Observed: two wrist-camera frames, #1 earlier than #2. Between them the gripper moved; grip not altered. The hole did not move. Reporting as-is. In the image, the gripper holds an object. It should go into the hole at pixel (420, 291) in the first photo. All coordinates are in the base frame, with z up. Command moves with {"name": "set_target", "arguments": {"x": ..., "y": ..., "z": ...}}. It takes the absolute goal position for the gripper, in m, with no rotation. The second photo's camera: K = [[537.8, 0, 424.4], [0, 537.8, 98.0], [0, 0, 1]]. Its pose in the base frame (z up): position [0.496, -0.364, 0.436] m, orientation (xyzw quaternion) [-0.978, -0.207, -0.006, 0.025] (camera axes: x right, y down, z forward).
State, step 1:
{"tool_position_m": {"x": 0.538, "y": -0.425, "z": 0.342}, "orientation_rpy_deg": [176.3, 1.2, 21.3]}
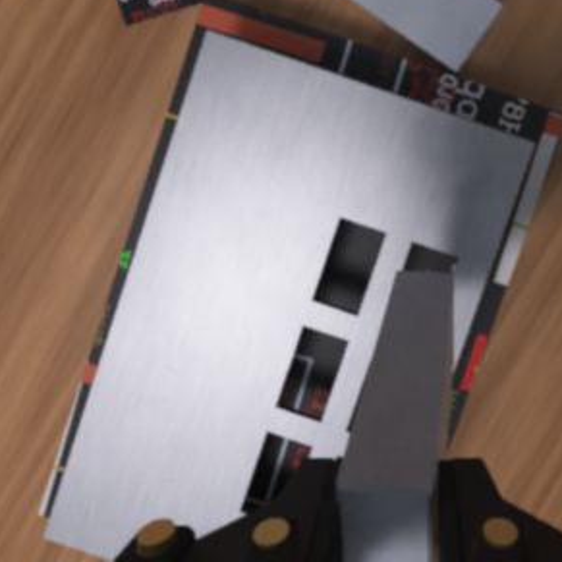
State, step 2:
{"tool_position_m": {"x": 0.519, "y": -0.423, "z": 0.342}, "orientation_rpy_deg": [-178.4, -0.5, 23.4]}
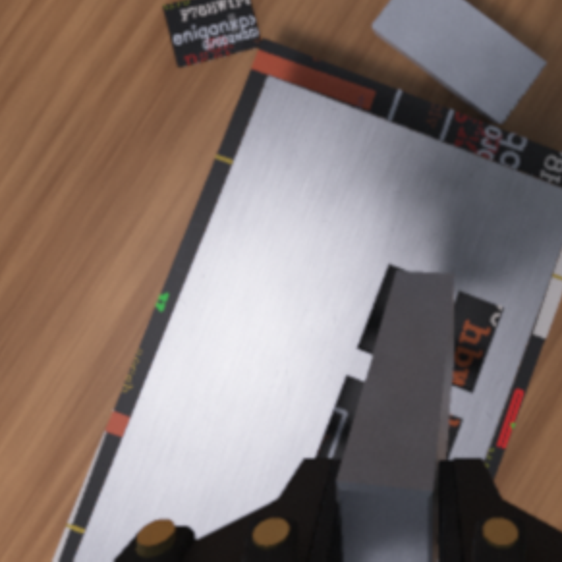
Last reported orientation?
[-178.4, -0.5, 23.4]

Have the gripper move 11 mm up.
{"name": "set_target", "arguments": {"x": 0.519, "y": -0.423, "z": 0.353}}

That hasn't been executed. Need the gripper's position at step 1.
{"x": 0.538, "y": -0.425, "z": 0.342}
